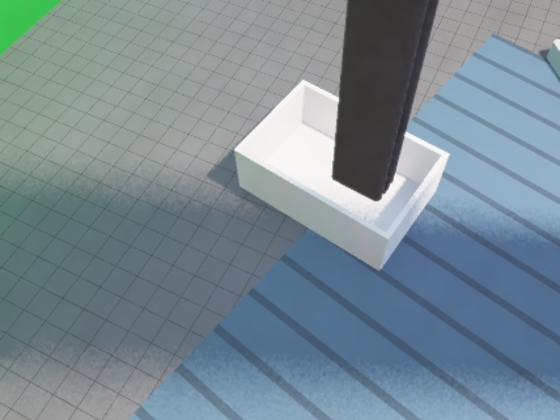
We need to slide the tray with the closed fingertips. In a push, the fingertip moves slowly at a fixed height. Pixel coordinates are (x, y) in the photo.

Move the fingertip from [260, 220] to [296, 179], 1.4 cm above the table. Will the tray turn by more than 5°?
Yes.
